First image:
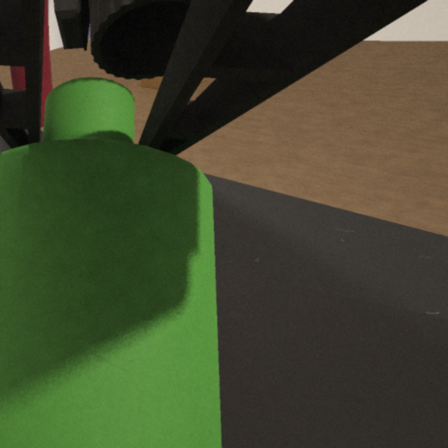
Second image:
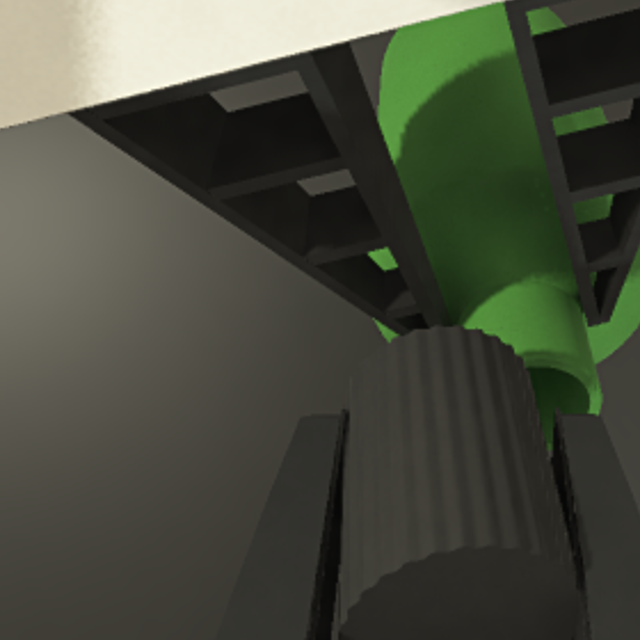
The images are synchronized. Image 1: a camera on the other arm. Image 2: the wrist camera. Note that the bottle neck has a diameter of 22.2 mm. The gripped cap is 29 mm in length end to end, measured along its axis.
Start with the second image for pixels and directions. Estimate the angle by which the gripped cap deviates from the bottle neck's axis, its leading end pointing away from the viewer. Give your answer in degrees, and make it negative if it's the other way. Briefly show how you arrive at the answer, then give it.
Leading end at (438, 397)
20 mm back along its center line: (454, 544)
If it were straight, that would be at (443, 549)
The difference has a component of 3.3 px toward the viewer
At about 5.24 px/mm, that's 3.3 / 5.24 = 0.6 mm
Its back end leans asin(0.6 / 20) = 2° that way, so its leading end points away from the viewer
Final answer: +2
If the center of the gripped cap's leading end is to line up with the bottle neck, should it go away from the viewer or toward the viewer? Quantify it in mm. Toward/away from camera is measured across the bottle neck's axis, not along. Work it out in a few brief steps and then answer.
The second image: leading end at (438, 397), bottle neck at (532, 408)
The first image: leading end at (152, 42), bottle neck at (89, 103)
Let g be the gap along the axis, d the offset away from the second image's camera, and s the offset to the right in the second image
s ≈ -13.8 mm
In the second image it looks -3.0 mm out along the axis: 0.8 g + 0.59 d + 0.04 s = -3.0
In the first image it looks 12.7 mm out along the axis: 0.84 g - 0.54 d - 0.04 s = 12.7
Solving: g = 6.3 mm, d = -12.7 mm
Final answer: away, 12.7 mm
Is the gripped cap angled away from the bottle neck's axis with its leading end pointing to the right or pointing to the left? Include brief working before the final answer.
Leading end at (438, 397)
20 mm back along its center line: (454, 544)
If it were straight, that would be at (443, 549)
The difference has a component of 11.6 px to the right
At about 8.47 px/mm, that's 11.6 / 8.47 = 1.4 mm
Its back end leans asin(1.4 / 20) = 4° that way, so its leading end points to the left
Final answer: left
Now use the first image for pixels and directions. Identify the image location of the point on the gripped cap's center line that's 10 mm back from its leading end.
(149, 4)
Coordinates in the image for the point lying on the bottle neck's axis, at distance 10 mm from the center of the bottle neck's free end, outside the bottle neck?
(91, 69)
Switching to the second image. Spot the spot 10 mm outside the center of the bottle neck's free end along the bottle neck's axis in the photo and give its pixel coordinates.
(542, 471)
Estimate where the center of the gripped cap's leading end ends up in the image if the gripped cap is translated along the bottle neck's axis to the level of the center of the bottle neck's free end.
(437, 359)
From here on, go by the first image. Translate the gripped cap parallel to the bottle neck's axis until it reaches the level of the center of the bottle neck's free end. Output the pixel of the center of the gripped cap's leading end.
(151, 67)
